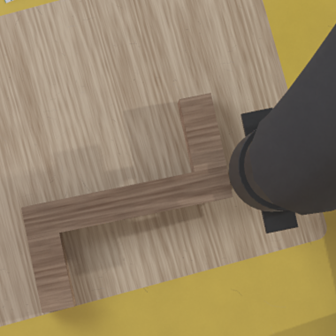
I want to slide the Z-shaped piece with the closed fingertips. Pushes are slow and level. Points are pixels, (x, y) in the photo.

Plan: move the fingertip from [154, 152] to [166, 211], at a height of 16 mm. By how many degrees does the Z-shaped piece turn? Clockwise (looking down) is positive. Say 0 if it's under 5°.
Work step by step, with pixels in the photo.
In the photo, it goes mostly down.
The center of mass is at [127, 202].
The push's line passes right of the center of mass.
Pushing down, right of the center of mass, turns it clockwise.
Answer: 20
